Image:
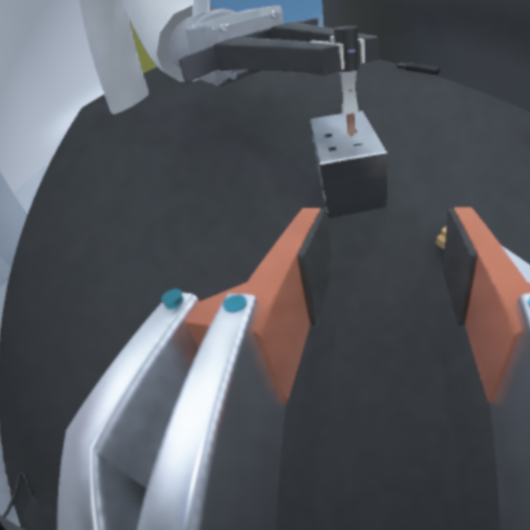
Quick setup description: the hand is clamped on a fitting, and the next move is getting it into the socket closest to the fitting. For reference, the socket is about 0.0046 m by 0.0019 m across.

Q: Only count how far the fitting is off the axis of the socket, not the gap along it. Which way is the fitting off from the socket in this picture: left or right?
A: left
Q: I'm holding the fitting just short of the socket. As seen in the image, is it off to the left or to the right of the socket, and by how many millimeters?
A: To the left, 3 mm
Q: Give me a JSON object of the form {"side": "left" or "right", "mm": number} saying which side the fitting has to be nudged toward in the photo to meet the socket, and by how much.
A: {"side": "right", "mm": 3}
